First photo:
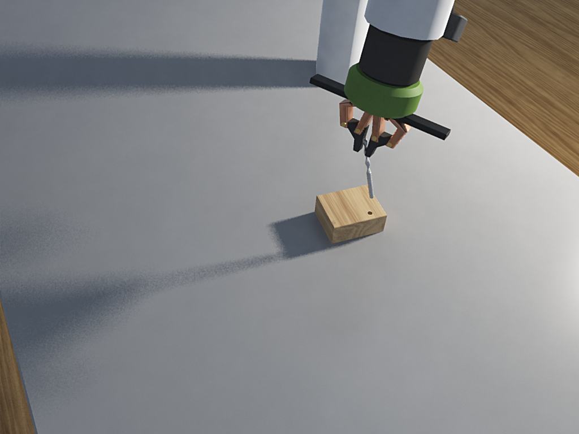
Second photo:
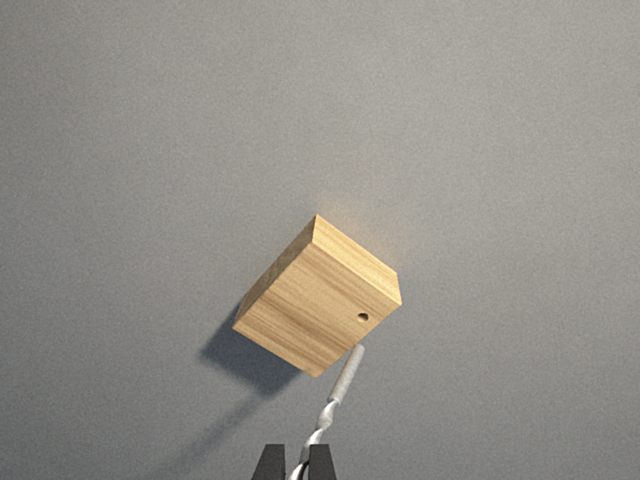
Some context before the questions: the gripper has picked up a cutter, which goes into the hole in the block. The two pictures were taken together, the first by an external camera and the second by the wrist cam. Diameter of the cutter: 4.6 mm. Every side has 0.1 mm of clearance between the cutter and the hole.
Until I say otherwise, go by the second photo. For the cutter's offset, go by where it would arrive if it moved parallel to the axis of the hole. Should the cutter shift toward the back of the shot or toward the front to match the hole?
Toward the back
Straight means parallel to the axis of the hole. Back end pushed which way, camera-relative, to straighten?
Away from the camera.
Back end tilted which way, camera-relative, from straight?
Toward the camera.
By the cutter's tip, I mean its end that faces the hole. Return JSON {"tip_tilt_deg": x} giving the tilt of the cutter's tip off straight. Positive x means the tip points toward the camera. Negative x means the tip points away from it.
{"tip_tilt_deg": -6}
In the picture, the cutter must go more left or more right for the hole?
More right
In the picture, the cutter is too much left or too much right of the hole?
Too much left
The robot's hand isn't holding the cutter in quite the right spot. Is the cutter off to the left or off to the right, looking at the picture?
It's off to the left.
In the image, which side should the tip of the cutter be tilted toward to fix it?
Left
